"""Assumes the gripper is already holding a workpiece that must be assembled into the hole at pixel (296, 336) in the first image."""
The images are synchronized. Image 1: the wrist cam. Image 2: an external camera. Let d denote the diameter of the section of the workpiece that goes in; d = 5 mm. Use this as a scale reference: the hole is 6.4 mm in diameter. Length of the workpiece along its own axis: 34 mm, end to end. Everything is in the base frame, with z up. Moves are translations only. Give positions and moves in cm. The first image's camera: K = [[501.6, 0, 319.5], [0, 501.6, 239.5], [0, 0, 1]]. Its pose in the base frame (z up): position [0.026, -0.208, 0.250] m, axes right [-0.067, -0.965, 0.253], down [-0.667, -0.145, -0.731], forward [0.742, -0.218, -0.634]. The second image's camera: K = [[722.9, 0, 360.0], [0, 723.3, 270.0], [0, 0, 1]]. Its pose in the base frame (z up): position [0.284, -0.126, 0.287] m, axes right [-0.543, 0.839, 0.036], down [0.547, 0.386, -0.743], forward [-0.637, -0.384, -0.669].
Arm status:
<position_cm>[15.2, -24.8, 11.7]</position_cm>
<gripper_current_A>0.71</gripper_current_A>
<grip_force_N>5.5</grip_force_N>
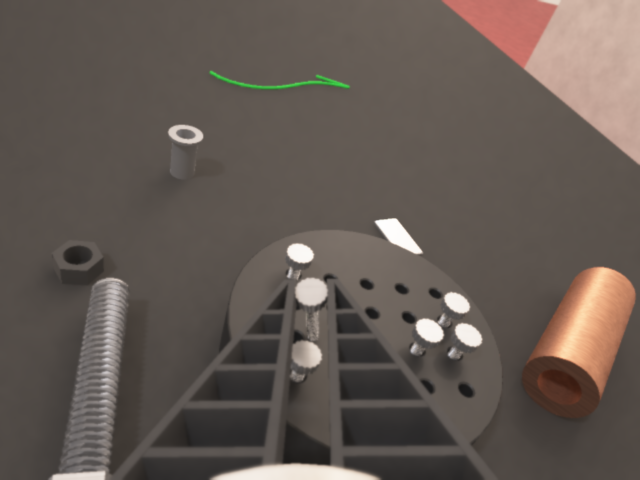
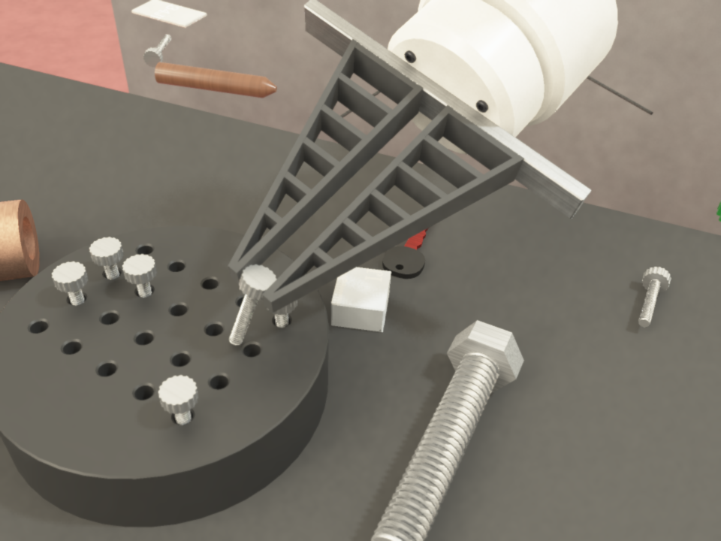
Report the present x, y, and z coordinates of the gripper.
[15.2, -24.8, 11.7]

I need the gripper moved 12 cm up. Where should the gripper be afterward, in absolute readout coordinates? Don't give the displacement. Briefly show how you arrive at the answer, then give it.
Now at [15.2, -24.8, 11.7]
Move by [0.0, 0.0, 12.0]
x: 15.2 + 0.0 = 15.2
y: -24.8 + 0.0 = -24.8
z: 11.7 + 12.0 = 23.7
Answer: [15.2, -24.8, 23.7]

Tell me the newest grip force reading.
5.5 N

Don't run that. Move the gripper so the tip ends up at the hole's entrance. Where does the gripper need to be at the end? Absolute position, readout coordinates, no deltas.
[15.1, -24.1, 11.6]
